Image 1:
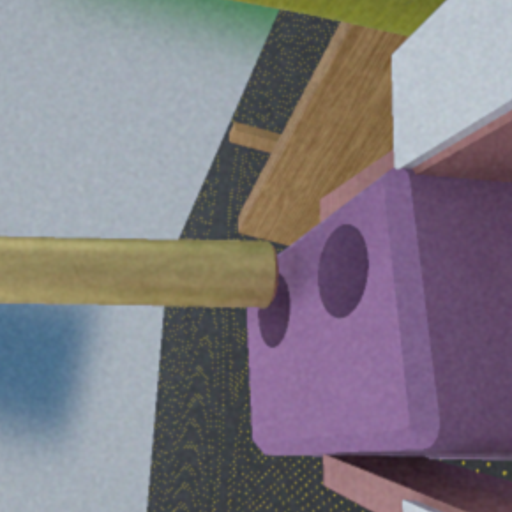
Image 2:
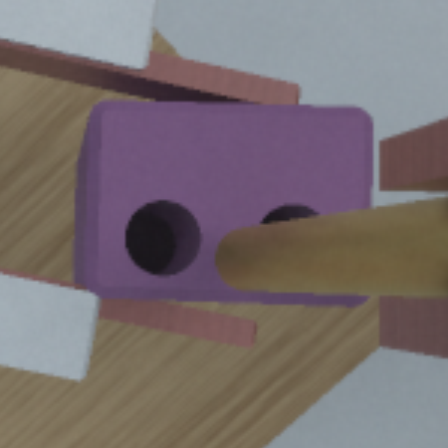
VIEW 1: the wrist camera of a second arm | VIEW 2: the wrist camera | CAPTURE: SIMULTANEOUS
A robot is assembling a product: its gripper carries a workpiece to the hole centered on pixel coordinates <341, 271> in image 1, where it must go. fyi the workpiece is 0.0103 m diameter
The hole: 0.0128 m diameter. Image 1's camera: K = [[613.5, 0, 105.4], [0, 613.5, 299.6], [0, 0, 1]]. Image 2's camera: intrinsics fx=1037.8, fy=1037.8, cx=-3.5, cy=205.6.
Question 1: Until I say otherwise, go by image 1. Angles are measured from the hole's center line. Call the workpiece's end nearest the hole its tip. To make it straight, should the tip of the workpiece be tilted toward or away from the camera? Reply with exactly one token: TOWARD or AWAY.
AWAY
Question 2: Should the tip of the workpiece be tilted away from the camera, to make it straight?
Yes
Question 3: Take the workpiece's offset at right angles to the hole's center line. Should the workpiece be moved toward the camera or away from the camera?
toward the camera
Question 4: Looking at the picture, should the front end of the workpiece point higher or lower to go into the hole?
lower
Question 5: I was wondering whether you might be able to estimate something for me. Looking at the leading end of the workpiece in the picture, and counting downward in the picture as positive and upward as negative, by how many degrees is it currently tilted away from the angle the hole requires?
-3°
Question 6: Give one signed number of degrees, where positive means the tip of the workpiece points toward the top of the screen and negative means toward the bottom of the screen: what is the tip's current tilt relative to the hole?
3
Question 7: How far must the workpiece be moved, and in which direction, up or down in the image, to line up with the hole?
1.2 mm up
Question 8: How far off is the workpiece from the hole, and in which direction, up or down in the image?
1.2 mm down
